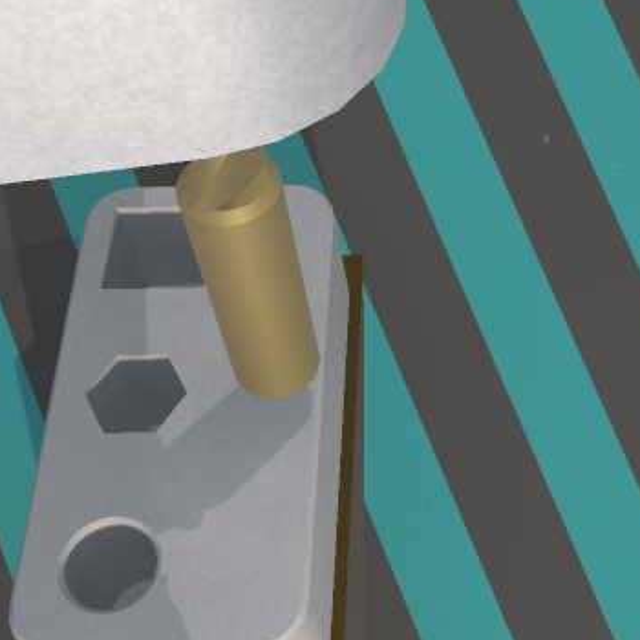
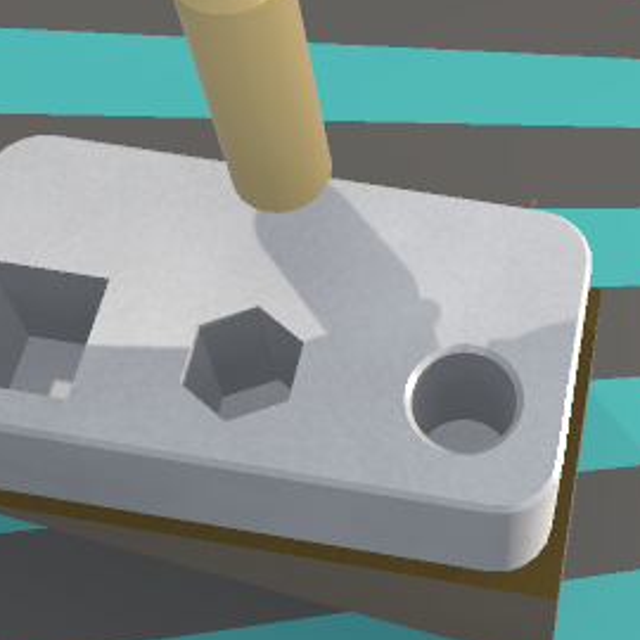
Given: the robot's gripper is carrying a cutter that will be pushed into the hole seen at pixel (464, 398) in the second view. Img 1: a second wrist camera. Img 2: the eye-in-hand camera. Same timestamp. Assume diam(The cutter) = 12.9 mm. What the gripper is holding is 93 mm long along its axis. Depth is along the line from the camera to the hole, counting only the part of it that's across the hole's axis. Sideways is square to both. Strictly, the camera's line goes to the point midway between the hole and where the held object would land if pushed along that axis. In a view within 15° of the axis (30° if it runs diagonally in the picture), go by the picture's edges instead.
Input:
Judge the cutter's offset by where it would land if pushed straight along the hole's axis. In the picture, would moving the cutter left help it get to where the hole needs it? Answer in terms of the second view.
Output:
No
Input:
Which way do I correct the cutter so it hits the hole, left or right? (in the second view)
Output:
right
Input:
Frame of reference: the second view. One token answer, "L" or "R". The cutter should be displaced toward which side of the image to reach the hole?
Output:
R
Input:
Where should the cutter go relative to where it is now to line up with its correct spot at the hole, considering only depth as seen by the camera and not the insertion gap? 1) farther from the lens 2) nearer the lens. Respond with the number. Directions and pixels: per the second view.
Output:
2
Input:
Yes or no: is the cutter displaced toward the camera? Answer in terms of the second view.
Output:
No
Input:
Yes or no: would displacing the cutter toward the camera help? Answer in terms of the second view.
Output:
Yes
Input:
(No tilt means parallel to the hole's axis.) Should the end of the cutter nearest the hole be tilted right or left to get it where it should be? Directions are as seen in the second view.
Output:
left
